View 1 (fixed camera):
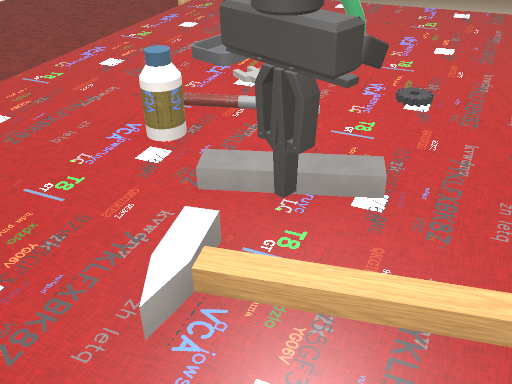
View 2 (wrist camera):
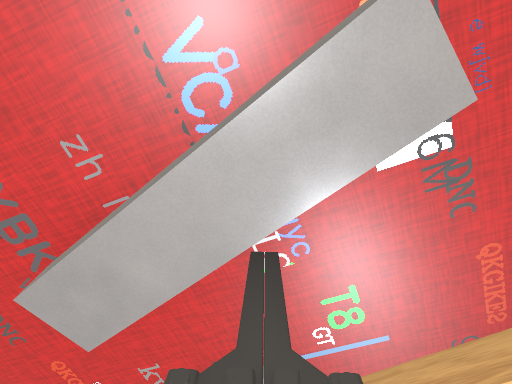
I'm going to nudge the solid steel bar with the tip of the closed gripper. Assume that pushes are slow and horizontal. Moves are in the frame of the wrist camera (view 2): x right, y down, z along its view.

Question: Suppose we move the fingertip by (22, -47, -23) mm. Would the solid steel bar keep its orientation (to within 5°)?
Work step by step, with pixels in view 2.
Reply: The push goes from (264, 268) to (329, 149).
In view 2, it goes mostly up.
The center of mass is at (208, 202).
The push's line passes right of the center of mass.
Pushing up, right of the center of mass, turns it counterclockwise.
Answer: No

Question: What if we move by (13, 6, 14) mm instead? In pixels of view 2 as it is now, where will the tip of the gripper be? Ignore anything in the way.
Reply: (290, 274)

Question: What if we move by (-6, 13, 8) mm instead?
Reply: (251, 293)

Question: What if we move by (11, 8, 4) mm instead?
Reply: (290, 283)
